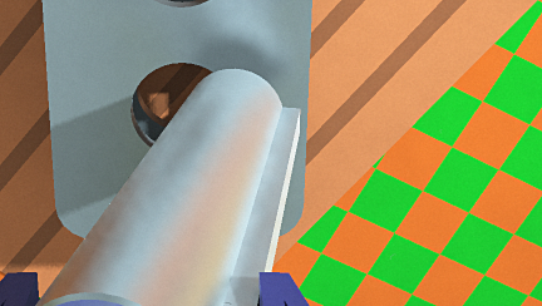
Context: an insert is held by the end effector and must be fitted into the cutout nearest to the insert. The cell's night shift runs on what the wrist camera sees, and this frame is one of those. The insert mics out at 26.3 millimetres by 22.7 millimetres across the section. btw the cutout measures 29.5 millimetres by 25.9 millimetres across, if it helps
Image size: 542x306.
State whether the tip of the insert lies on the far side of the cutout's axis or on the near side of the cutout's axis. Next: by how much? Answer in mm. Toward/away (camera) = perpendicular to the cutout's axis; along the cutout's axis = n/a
near side, 5 mm
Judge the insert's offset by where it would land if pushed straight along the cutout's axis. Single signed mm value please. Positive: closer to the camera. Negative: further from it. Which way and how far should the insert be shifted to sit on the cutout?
-5
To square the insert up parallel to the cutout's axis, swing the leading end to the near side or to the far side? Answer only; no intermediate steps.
near side
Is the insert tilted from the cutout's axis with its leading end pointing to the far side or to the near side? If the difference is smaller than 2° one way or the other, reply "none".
far side
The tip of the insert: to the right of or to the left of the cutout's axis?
right
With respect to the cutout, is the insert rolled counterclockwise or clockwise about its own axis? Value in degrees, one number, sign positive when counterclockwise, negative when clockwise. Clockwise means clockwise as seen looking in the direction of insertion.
0.0
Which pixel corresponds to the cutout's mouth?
(182, 111)
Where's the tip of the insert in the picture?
(235, 115)
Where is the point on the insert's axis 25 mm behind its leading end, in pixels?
(216, 154)
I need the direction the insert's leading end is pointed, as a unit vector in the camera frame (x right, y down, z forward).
[0.19, -0.17, 0.97]
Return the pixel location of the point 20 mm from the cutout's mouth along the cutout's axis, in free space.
(179, 148)
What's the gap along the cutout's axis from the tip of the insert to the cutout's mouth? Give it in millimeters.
13 mm
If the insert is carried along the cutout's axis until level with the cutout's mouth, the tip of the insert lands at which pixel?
(233, 93)
